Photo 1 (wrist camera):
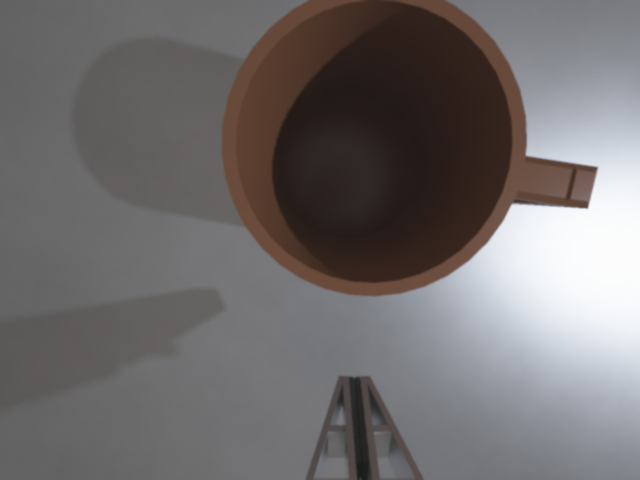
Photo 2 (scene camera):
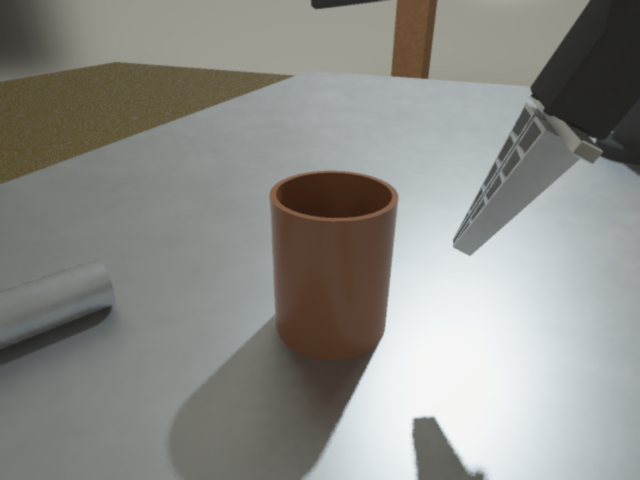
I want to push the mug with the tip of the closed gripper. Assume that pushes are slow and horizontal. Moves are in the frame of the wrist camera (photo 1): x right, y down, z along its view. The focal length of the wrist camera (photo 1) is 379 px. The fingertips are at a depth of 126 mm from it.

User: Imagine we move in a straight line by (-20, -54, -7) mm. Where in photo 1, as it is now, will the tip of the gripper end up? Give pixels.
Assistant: (290, 224)

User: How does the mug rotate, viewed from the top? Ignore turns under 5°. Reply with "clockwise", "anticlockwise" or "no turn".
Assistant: clockwise

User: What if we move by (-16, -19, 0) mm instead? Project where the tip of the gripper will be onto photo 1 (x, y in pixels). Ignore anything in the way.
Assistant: (305, 329)

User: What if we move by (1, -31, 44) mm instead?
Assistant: (347, 278)

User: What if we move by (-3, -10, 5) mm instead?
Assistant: (344, 353)

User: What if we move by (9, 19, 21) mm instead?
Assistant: (372, 415)

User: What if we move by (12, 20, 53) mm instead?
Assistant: (369, 386)

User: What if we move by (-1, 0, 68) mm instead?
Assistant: (340, 335)
